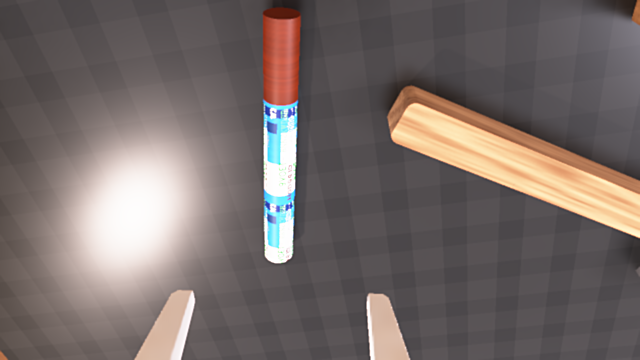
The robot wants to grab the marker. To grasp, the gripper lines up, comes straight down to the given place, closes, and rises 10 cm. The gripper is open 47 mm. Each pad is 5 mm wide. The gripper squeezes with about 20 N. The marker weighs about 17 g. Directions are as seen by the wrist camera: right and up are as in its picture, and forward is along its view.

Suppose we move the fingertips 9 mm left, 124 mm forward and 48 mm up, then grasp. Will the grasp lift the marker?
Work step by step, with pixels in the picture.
Open fingertips: [235, 148] and [327, 149]
Their height above the table: 5 mm
Way in: clear.
The fingers overlap it by 11 mm from their tips.
Width at the pads: 15 mm
Once gripped, the pads press on it head-on.
Weight: about 17 g
Center of mass: [279, 151], 1 mm horizontally from the middle of where it's gripped
The pads can hold that.
Answer: Yes

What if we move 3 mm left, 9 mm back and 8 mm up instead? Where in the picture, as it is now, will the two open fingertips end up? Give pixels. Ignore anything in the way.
[172, 273] and [357, 276]

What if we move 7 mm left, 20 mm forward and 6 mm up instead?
[187, 261] and [339, 264]
